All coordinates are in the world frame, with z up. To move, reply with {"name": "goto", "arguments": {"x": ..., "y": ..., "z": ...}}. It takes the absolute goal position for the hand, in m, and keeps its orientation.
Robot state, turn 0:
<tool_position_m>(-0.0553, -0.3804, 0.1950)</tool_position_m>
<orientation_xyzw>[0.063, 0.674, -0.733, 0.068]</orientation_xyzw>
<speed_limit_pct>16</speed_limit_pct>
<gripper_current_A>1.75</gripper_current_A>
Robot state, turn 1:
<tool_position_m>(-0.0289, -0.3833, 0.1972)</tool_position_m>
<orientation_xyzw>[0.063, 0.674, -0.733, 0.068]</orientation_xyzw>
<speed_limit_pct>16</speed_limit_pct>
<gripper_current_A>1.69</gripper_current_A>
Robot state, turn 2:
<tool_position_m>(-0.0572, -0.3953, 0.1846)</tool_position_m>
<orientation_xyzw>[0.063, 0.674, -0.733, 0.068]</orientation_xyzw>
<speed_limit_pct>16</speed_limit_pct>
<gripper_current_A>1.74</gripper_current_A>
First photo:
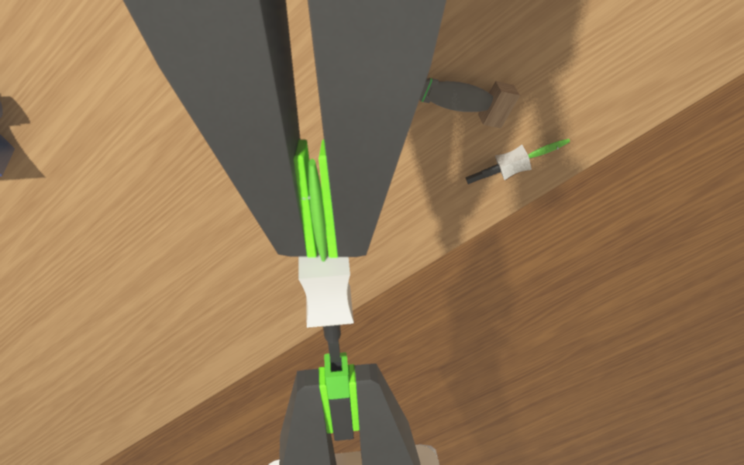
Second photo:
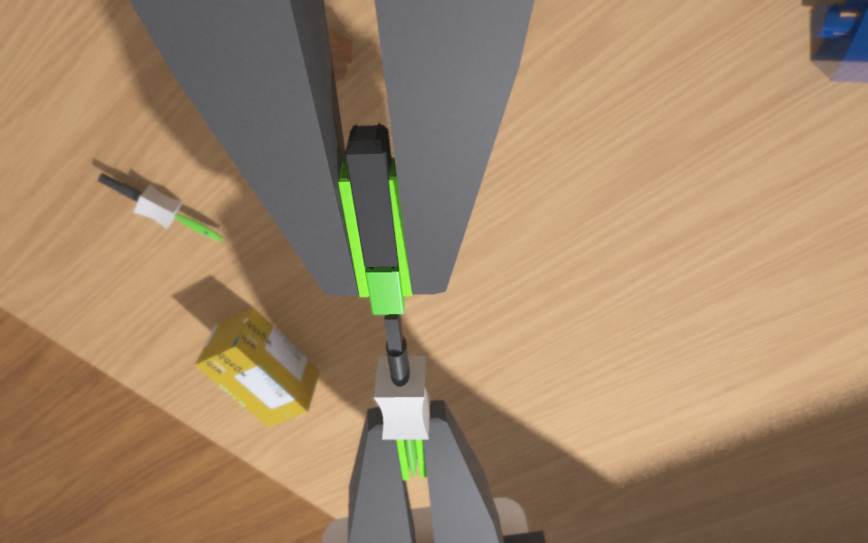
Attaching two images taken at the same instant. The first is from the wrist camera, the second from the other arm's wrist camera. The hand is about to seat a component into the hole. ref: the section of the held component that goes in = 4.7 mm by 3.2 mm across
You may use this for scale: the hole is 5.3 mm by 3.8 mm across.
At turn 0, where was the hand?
(-0.0553, -0.3804, 0.1950)
